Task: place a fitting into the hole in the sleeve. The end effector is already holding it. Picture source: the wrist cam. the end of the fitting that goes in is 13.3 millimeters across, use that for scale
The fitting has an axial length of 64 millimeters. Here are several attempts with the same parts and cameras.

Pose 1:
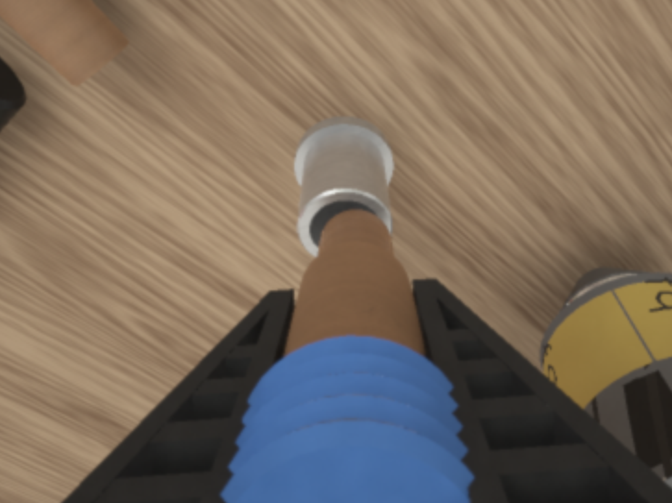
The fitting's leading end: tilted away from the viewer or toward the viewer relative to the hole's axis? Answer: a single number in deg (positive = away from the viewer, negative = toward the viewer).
+19
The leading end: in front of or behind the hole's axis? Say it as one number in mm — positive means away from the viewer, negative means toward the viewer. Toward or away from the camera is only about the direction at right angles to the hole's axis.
-0.1
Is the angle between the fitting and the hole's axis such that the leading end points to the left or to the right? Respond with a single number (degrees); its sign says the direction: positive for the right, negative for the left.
+1
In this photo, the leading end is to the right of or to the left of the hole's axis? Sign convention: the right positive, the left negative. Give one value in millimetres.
+1.9
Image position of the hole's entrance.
(345, 229)
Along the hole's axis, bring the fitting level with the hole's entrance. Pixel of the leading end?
(355, 228)
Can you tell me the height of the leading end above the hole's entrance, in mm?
4.2 mm

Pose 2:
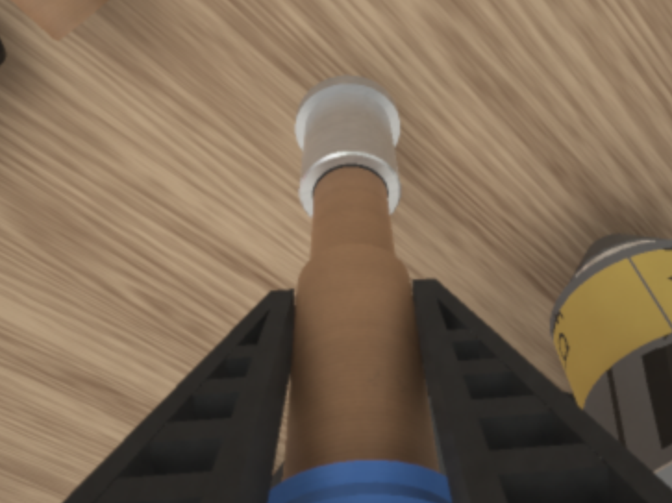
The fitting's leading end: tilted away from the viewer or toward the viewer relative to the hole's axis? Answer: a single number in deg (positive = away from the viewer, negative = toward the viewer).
0
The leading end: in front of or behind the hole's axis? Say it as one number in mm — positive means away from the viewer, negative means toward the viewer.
0.0
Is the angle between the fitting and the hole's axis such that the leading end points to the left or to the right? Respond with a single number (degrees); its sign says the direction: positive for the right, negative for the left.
0
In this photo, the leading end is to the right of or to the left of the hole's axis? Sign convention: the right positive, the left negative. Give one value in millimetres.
0.0
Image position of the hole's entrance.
(350, 195)
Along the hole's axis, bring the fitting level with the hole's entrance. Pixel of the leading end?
(350, 195)
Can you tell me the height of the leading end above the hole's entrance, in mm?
0.2 mm

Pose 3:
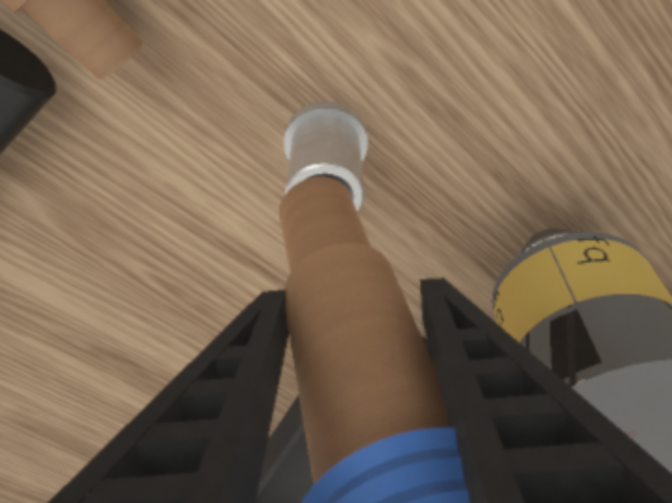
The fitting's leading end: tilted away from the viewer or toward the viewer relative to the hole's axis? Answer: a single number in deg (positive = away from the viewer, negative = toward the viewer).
+5
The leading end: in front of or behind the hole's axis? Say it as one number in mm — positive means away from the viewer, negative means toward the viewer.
-17.2
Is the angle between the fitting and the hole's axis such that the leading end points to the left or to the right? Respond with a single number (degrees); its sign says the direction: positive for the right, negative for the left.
-11
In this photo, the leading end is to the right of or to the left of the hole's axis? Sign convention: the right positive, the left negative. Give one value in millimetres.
-1.8
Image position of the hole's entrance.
(324, 197)
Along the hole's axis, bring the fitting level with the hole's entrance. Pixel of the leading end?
(318, 134)
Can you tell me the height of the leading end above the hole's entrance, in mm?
24.3 mm

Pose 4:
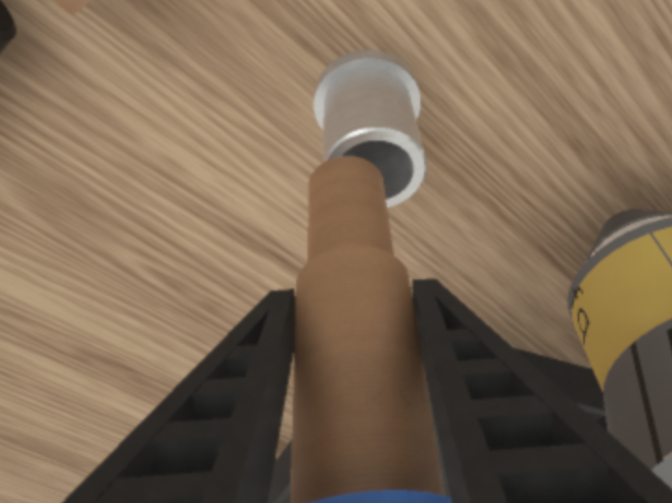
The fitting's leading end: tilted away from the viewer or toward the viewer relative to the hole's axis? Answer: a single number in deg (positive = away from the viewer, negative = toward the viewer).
-5
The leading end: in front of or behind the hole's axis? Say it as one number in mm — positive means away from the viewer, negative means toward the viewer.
+1.4
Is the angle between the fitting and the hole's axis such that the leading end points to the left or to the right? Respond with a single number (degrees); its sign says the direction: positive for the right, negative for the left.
-1
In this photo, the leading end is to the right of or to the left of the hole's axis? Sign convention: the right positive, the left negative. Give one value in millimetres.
-5.3
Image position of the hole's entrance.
(375, 172)
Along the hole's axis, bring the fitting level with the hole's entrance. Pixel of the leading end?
(345, 180)
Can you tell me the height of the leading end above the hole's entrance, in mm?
0.7 mm

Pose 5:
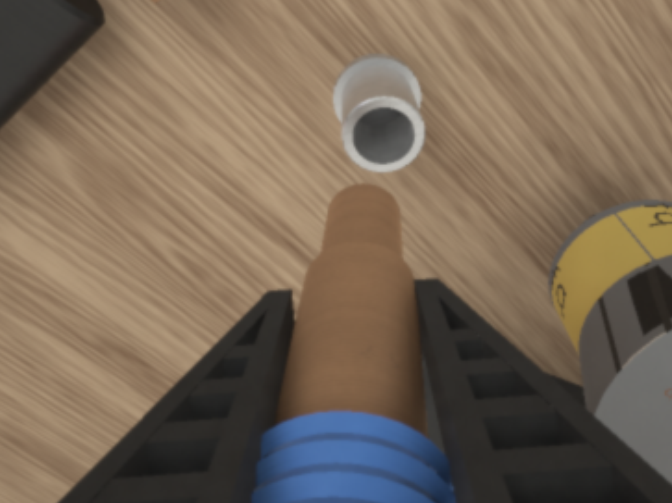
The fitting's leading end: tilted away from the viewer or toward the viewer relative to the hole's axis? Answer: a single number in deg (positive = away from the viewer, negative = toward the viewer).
+2
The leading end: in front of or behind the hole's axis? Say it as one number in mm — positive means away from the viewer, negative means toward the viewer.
+3.9
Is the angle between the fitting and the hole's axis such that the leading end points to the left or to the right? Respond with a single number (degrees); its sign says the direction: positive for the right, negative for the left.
+4
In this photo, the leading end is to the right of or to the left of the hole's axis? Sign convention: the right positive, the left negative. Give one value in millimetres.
-5.8
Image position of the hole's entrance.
(383, 136)
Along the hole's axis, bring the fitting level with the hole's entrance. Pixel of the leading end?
(359, 155)
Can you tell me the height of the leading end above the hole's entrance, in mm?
23.6 mm

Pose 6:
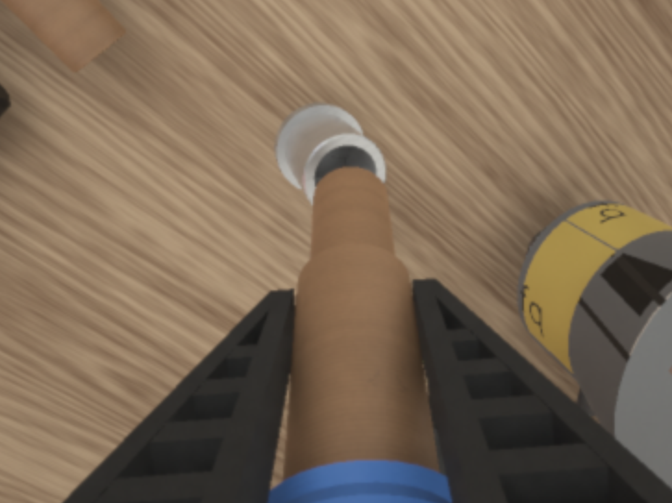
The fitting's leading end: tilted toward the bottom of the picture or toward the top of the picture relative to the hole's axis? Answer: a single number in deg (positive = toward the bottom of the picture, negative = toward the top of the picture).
-18
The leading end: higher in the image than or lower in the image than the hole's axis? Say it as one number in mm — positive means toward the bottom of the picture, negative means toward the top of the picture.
-2.2
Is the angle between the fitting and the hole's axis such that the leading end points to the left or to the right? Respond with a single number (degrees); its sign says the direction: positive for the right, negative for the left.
+14
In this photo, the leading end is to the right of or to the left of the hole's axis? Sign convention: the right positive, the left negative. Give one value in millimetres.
-4.0
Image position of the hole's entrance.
(346, 176)
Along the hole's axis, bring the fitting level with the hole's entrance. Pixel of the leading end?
(327, 168)
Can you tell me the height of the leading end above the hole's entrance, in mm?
17.0 mm

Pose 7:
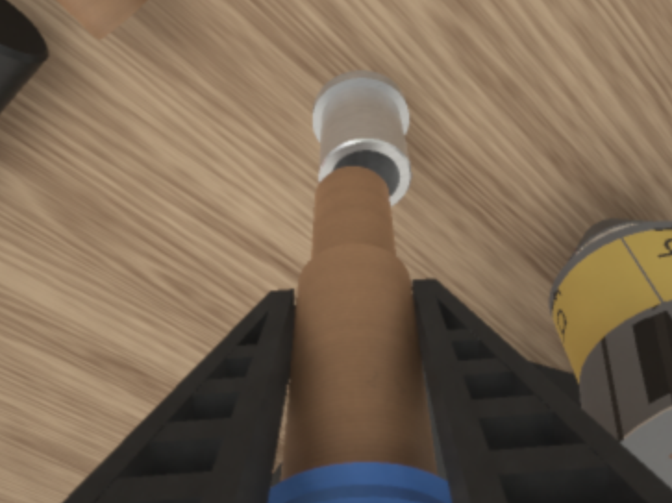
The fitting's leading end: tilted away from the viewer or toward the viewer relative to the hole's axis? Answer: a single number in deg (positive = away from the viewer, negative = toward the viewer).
0
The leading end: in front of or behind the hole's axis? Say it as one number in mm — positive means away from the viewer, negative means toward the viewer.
-3.6
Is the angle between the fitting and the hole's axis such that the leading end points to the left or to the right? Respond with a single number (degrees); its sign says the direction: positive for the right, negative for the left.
+1
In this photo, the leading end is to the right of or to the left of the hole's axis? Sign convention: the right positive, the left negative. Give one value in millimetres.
-2.7
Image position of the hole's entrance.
(365, 179)
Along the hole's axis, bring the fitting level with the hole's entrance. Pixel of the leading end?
(350, 164)
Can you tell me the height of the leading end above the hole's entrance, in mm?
9.2 mm

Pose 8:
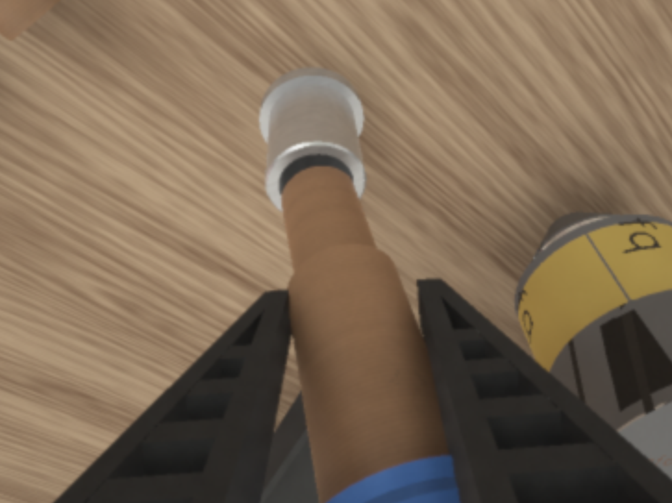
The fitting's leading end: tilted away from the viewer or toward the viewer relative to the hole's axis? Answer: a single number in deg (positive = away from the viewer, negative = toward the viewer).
-1
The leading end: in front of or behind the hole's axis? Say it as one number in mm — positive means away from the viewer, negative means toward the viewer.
-0.1
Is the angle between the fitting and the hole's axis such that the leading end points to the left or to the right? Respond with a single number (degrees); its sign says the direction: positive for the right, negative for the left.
-7
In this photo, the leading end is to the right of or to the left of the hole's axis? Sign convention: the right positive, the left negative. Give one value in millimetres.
+0.1
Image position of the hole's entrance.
(316, 184)
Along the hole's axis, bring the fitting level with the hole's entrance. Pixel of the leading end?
(317, 184)
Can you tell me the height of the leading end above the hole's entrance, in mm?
2.9 mm
